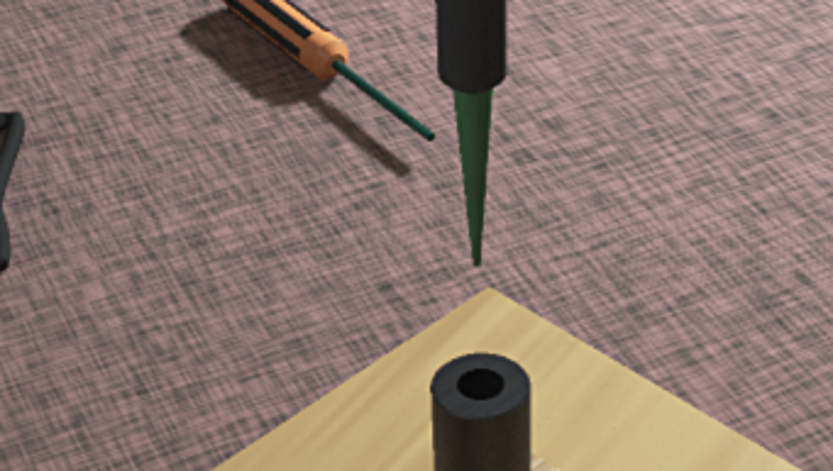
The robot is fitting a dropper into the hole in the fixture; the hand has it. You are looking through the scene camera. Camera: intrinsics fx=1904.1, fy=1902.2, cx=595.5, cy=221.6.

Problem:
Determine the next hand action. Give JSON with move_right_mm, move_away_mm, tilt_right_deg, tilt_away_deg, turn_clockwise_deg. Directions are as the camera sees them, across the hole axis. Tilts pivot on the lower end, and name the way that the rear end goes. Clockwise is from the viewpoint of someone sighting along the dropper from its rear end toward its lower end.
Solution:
{"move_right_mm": 0.2, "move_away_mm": 0.0, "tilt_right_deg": 0, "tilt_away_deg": 0, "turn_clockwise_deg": 0}

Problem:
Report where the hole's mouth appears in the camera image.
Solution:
(480, 384)

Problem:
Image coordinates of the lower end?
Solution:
(476, 264)

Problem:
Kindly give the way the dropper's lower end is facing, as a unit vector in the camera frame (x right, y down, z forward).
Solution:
[-0.02, 0.80, 0.60]

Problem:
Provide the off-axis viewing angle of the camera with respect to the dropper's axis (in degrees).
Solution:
52°

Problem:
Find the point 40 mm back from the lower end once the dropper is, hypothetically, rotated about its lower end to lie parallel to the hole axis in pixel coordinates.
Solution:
(472, 61)

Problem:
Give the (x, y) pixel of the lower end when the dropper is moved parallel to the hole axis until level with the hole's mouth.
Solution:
(479, 384)
